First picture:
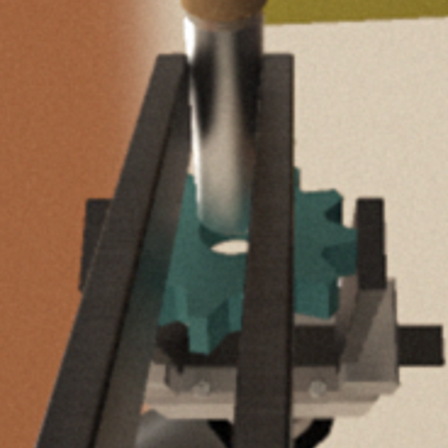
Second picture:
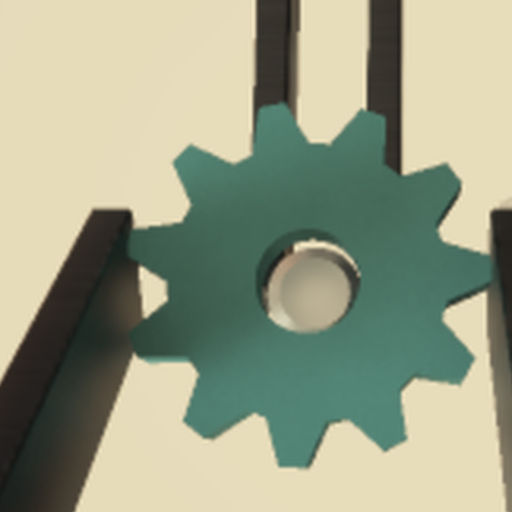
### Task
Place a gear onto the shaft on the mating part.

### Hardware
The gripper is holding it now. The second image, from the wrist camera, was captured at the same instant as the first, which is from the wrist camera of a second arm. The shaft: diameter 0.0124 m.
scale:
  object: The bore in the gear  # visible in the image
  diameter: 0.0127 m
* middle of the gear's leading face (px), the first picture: [233, 229]
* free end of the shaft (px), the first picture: [233, 219]
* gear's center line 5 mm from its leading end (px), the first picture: [234, 251]
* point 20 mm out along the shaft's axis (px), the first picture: [237, 302]
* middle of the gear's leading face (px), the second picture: [312, 290]
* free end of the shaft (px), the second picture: [314, 292]
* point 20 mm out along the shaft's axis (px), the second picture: [302, 267]
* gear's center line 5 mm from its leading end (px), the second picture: [309, 284]
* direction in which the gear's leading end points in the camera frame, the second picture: [-0.02, 0.17, 0.99]
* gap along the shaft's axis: 2 mm
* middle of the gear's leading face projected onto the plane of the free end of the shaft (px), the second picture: [313, 292]
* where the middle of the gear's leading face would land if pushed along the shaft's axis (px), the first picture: [233, 219]
